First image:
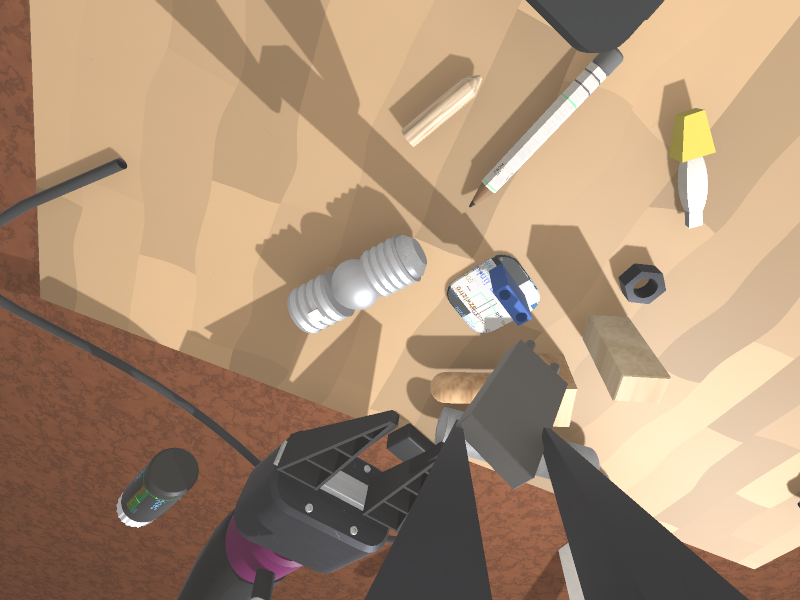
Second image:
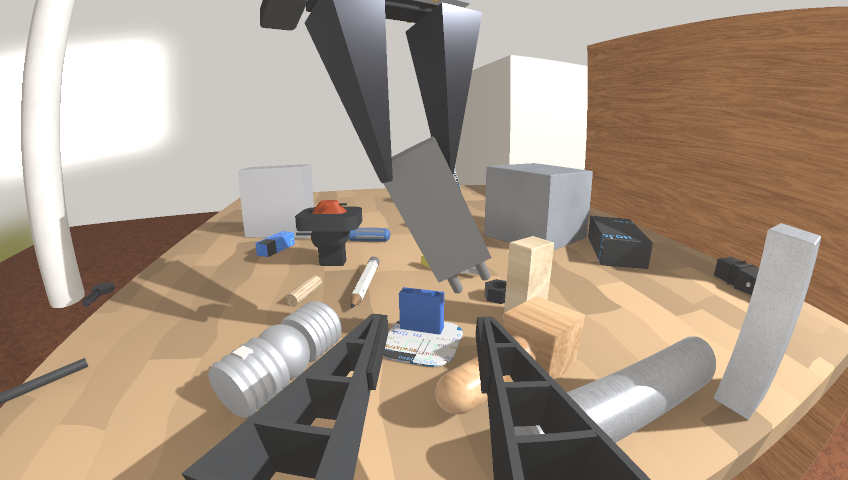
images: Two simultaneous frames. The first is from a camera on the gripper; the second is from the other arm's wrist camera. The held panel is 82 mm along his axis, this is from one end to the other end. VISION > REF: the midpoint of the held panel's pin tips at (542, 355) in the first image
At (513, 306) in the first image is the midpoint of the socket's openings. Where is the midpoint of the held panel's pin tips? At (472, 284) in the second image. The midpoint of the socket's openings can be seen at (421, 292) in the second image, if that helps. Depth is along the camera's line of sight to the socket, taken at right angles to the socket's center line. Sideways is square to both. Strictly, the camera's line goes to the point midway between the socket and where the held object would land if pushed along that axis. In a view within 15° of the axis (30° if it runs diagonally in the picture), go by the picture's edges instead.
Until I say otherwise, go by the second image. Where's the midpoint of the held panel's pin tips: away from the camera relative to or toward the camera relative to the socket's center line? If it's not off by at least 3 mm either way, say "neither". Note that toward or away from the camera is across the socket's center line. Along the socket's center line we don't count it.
toward
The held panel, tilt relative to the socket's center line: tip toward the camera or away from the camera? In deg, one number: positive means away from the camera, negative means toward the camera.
11
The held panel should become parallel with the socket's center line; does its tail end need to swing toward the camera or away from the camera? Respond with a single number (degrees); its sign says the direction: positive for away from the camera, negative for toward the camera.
11
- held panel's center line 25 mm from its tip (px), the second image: (454, 248)
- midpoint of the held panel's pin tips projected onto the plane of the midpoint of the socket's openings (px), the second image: (472, 299)
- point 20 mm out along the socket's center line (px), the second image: (421, 260)
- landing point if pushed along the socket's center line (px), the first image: (539, 345)
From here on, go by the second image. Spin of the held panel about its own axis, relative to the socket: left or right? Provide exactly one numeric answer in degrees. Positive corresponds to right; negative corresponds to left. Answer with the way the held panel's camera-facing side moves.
20
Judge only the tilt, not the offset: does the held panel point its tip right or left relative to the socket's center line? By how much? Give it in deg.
25 degrees right
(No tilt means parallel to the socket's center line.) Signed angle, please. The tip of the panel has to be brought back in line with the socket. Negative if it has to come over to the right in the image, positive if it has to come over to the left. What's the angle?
25°
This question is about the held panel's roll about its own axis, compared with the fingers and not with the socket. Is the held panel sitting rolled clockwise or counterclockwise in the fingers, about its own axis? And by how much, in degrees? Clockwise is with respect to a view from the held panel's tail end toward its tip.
32 degrees clockwise
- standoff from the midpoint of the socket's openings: 9.0 mm
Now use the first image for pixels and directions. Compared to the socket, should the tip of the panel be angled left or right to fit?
Left.
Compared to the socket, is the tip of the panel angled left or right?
Right.
